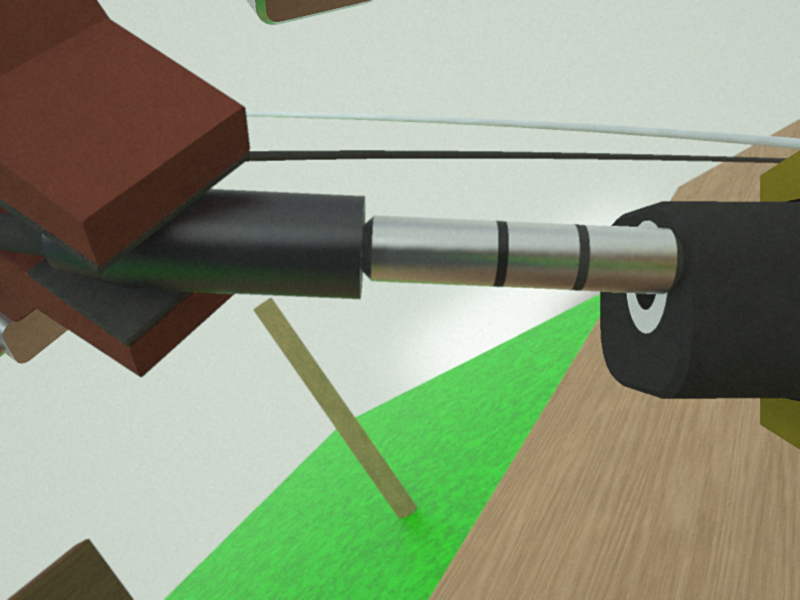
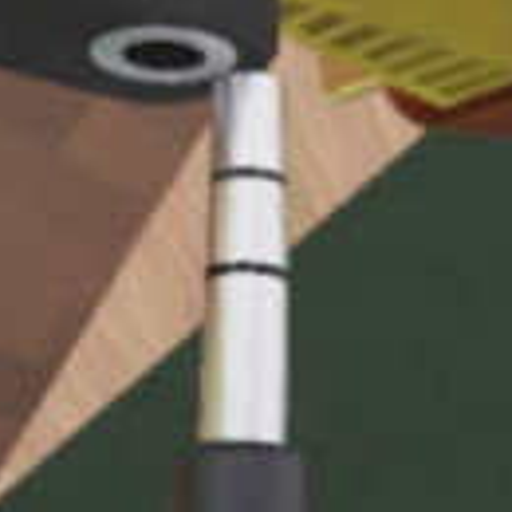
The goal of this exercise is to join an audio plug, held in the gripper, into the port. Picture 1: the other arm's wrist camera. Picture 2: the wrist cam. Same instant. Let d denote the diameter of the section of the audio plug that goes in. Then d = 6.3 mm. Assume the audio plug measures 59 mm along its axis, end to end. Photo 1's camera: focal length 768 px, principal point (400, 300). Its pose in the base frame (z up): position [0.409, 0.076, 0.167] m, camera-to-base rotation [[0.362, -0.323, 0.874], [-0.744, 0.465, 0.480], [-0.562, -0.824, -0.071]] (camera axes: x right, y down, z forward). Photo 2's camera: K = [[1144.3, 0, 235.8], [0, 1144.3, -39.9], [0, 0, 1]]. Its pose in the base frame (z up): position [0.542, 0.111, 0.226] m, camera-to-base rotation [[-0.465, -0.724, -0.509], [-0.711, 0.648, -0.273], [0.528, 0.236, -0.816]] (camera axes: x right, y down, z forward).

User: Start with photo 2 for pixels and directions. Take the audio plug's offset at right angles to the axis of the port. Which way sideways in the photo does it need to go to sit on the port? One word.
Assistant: left
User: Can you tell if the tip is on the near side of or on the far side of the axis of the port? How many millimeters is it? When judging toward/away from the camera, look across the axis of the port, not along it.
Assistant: 4 mm to the far side
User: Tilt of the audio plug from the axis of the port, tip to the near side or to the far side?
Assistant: far side
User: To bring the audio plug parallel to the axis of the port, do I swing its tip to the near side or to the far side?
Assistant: near side
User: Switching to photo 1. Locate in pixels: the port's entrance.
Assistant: (645, 277)
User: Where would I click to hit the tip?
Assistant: (674, 261)
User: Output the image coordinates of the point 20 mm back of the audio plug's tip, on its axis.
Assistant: (467, 252)
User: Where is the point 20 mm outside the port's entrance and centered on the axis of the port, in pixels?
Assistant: (459, 276)
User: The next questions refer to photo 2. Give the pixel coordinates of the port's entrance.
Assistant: (163, 55)
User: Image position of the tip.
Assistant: (249, 77)
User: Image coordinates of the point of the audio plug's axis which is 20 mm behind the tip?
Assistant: (245, 317)
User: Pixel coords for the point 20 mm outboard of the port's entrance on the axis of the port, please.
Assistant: (150, 305)
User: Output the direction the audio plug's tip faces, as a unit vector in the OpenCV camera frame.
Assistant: [0.02, -0.87, 0.50]
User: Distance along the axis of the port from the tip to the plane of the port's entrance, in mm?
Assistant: 0 mm
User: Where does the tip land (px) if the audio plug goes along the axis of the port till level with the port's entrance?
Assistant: (249, 74)
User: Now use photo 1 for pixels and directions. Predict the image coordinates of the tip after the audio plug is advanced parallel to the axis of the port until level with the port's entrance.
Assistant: (677, 261)
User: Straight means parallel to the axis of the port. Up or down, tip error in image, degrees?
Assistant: Down 2°
